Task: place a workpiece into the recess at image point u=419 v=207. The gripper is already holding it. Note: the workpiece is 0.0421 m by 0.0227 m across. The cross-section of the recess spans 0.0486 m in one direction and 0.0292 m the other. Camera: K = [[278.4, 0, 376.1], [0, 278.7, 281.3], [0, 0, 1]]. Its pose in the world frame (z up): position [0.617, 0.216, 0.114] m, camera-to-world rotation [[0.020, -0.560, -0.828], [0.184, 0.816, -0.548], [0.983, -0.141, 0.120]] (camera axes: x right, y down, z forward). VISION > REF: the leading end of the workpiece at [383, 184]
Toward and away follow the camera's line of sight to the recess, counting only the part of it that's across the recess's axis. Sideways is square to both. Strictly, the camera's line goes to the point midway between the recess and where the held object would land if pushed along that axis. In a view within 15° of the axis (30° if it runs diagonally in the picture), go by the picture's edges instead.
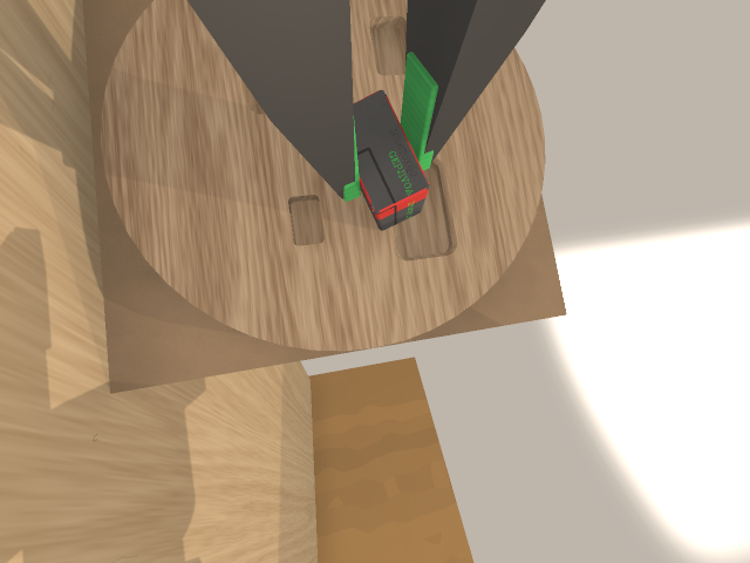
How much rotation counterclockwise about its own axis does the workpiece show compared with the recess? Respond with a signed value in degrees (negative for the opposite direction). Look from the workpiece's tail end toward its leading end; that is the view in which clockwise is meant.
16

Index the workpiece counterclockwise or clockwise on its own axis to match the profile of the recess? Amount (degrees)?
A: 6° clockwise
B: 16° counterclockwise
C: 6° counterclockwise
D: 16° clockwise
D

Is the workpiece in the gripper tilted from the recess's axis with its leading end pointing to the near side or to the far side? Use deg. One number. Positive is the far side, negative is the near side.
9

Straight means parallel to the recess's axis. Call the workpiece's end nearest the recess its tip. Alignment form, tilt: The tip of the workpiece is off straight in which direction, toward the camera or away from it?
The tip is off straight by 9° away from the camera.

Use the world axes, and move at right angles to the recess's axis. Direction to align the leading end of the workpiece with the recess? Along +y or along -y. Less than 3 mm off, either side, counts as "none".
+y

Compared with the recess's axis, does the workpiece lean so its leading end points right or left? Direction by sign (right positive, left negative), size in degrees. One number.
7

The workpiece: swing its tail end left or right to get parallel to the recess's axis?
right

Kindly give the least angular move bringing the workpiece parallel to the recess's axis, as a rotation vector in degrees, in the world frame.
[5, -9, -3]

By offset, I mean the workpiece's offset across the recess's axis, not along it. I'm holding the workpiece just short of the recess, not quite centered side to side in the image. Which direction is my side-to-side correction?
Rightward.

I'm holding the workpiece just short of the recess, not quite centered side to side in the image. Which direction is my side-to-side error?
Leftward.

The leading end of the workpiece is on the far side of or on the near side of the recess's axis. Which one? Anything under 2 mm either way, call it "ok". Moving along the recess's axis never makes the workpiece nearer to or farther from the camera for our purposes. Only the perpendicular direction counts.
ok

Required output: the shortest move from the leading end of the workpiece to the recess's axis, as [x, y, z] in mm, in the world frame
[-6.2, 11.4, 16.8]

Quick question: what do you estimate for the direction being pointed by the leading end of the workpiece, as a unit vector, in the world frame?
[-0.83, -0.52, 0.18]

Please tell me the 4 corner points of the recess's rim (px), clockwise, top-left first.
[383, 164], [438, 158], [455, 250], [398, 258]

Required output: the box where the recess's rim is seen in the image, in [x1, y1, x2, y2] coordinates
[383, 158, 455, 258]

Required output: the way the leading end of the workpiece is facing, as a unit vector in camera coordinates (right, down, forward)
[0.07, 0.02, 1.00]

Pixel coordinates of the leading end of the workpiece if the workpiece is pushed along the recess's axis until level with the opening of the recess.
[382, 186]

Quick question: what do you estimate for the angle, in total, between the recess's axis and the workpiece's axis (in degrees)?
11°
